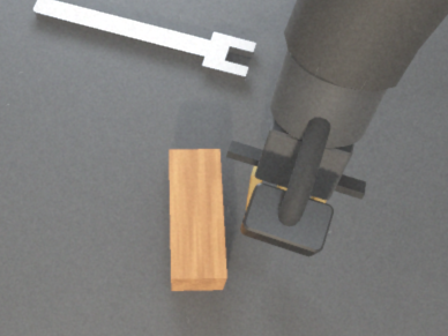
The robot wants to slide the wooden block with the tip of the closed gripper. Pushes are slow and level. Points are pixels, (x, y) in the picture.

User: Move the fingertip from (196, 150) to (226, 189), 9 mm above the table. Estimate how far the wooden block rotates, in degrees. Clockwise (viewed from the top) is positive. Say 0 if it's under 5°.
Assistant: 24
